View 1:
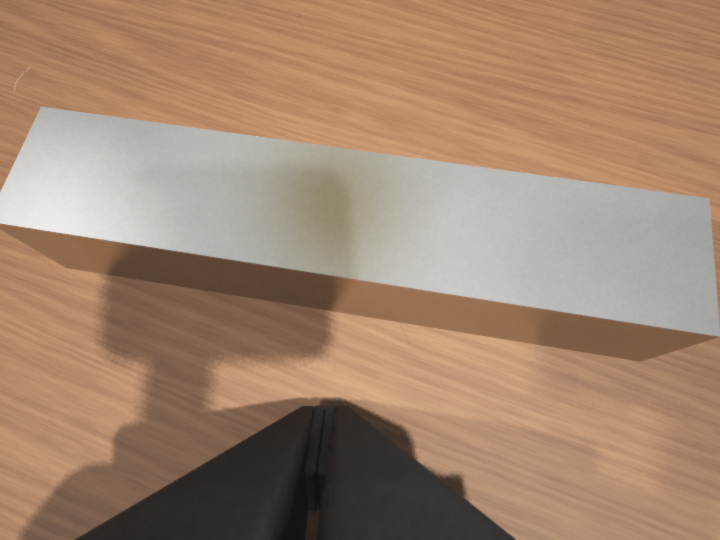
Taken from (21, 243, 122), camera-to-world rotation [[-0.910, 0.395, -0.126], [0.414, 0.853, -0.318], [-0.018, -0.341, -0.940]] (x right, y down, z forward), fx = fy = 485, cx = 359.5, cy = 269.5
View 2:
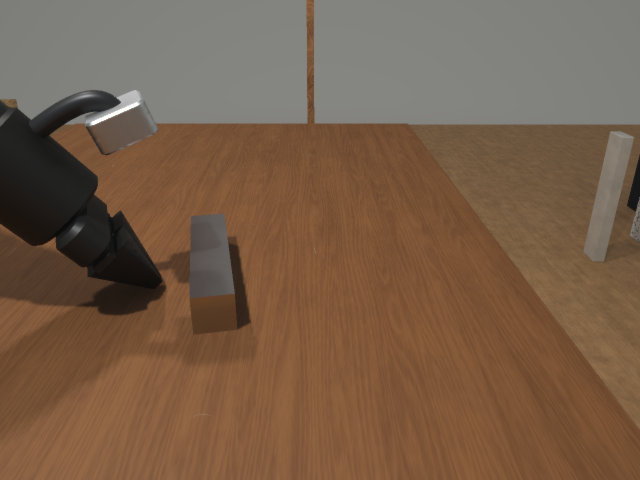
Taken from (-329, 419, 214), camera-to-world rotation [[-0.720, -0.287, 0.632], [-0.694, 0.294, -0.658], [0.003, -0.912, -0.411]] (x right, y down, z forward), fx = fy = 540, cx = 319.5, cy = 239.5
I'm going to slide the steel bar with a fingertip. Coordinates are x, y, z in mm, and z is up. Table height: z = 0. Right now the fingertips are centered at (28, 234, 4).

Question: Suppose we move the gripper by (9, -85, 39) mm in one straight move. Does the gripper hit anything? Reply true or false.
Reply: true

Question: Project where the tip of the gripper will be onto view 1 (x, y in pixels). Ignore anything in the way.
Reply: (112, 43)
